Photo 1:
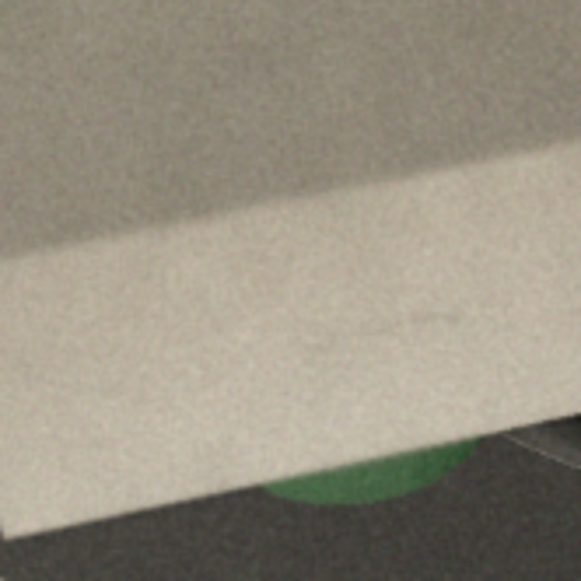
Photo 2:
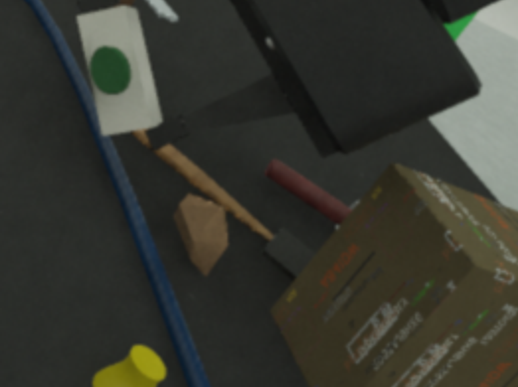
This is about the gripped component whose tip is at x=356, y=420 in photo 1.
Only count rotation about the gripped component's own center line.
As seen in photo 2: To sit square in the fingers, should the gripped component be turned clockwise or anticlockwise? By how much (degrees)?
16 degrees anticlockwise
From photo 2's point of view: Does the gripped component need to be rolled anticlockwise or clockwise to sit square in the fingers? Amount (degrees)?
16 degrees anticlockwise
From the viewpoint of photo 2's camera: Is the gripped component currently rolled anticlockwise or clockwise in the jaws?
clockwise
